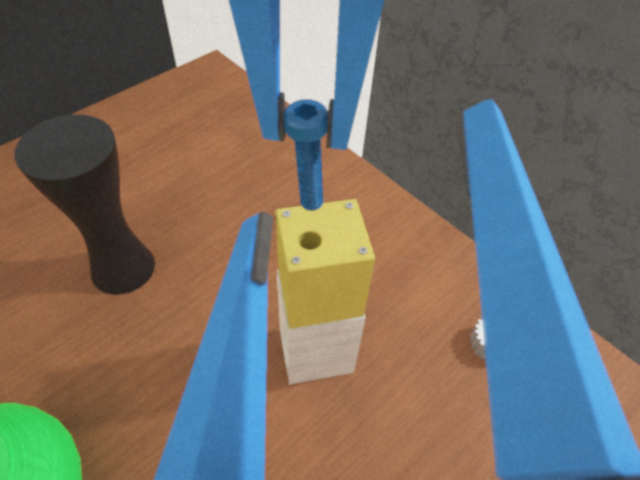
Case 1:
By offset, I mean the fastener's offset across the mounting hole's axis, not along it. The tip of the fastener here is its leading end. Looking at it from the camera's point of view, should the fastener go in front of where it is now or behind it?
front
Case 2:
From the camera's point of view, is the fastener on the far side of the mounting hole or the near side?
The far side
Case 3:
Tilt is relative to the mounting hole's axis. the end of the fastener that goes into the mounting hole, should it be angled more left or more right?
left
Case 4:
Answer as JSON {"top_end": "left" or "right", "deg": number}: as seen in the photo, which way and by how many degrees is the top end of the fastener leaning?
{"top_end": "left", "deg": 4}
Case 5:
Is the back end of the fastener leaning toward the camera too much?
Yes
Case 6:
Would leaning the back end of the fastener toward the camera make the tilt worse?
Yes
